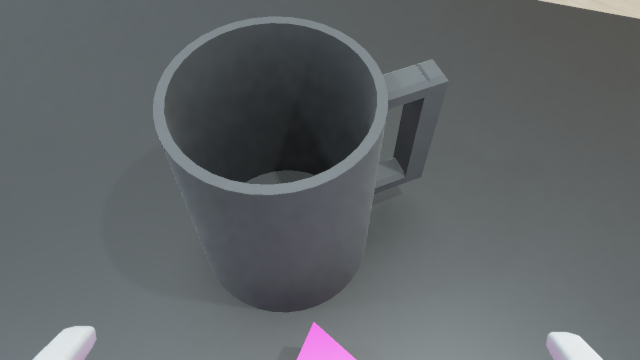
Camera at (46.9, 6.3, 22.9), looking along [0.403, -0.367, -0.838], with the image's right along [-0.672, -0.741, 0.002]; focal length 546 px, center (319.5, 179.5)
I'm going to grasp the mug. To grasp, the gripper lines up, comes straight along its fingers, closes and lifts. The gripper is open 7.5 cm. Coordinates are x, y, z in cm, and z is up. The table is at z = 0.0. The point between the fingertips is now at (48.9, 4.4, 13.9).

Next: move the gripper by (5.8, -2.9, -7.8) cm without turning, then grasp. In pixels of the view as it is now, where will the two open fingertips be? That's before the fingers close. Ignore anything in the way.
(163, 225) and (378, 228)

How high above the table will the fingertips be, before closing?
6.1 cm

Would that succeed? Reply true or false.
false

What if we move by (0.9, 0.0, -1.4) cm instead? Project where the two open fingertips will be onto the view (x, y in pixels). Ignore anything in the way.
(96, 321) and (482, 326)

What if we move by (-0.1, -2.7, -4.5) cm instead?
(252, 319) and (549, 322)
